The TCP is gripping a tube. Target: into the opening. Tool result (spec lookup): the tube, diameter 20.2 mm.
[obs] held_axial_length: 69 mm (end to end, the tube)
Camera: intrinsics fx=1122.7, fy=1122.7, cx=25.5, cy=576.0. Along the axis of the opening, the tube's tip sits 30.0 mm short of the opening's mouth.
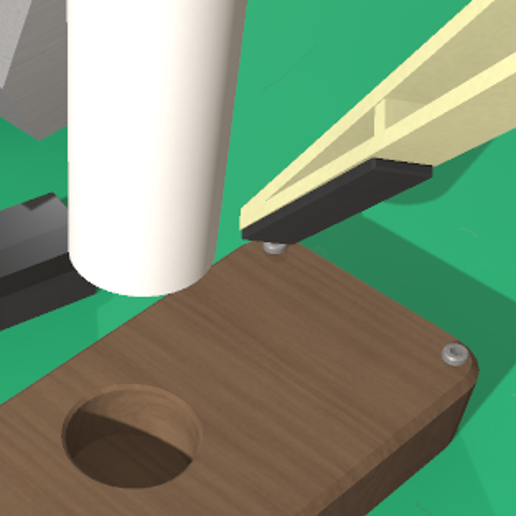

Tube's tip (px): [141, 247]
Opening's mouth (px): [131, 434]
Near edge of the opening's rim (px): [128, 485]
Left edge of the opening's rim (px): [65, 431]
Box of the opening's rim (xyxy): [65, 386, 198, 485]
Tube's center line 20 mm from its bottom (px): [149, 114]
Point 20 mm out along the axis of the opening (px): [137, 338]
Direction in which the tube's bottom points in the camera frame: [0.04, 0.58, 0.82]
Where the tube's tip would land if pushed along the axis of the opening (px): [132, 400]
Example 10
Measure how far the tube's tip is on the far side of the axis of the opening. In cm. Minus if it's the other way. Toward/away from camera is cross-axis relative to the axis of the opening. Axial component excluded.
0.73
